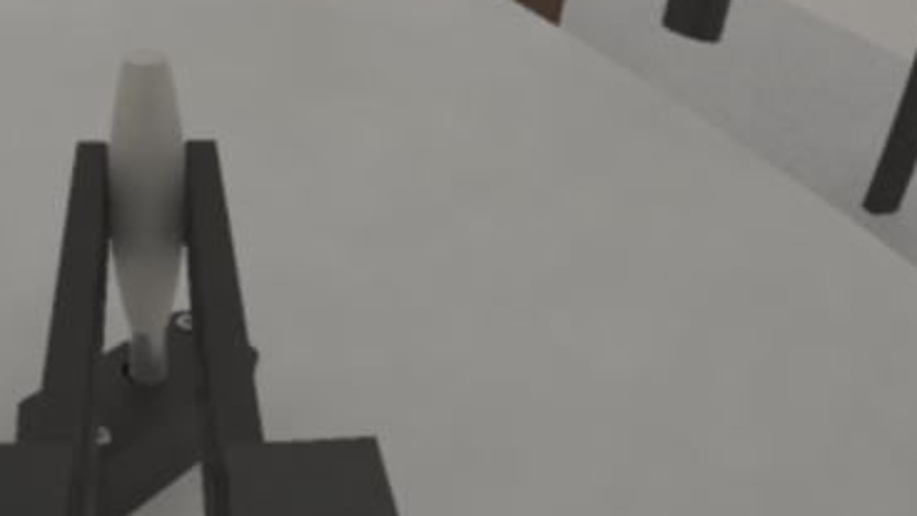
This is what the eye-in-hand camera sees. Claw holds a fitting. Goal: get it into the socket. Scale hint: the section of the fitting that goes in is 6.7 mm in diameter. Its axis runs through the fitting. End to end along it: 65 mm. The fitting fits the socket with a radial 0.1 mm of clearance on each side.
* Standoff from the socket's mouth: 0.6 mm
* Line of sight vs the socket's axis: 51°
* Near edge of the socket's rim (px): [137, 382]
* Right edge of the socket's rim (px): [157, 373]
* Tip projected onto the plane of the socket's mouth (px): [147, 376]
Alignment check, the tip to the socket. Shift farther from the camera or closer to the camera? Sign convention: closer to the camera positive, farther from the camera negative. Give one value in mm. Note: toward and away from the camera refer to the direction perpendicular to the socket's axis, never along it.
-1.3
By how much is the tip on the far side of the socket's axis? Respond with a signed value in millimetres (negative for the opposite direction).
-1.3
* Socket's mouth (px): [139, 371]
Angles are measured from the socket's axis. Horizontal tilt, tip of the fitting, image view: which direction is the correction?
Left
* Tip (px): [148, 374]
